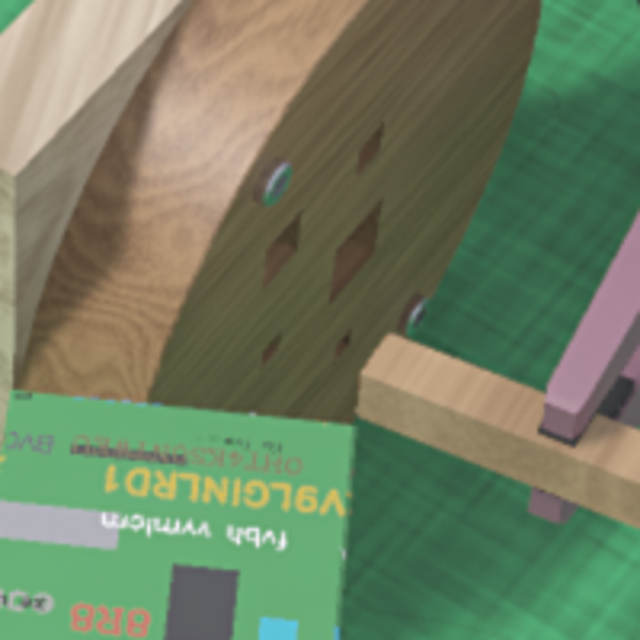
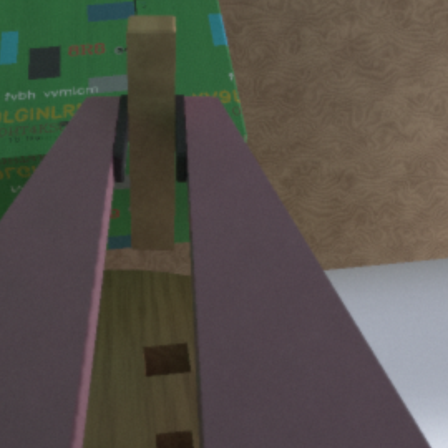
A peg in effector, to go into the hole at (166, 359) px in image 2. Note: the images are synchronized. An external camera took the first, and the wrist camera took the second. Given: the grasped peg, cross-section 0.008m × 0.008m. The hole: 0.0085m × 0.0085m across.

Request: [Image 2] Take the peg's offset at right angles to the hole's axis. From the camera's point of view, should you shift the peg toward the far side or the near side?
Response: The near side
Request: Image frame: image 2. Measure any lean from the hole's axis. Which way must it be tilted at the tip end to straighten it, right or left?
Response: right
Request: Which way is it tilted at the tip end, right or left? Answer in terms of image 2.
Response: left
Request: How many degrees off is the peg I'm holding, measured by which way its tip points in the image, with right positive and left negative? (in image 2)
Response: -4°
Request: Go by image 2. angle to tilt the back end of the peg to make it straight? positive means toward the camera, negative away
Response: -6°
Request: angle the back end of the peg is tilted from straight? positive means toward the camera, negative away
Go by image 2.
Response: +6°
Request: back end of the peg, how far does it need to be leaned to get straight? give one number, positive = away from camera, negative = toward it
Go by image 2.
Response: +6°
